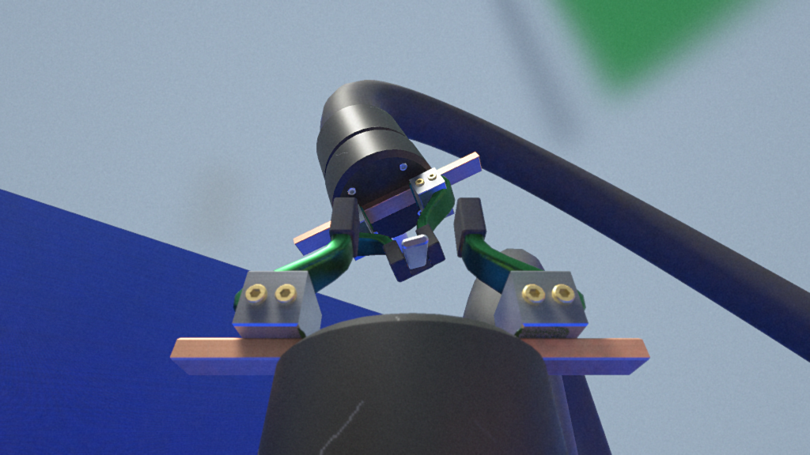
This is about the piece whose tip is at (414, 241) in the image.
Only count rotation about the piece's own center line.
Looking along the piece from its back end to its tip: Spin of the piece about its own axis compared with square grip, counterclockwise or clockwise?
counterclockwise
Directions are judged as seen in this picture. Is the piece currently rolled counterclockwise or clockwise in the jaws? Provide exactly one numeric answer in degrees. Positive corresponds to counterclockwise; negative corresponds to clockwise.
-10.8
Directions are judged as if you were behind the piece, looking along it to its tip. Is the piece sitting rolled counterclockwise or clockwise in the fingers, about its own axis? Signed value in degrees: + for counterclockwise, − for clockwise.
+10.8
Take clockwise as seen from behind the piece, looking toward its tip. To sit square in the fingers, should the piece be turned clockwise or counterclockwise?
clockwise
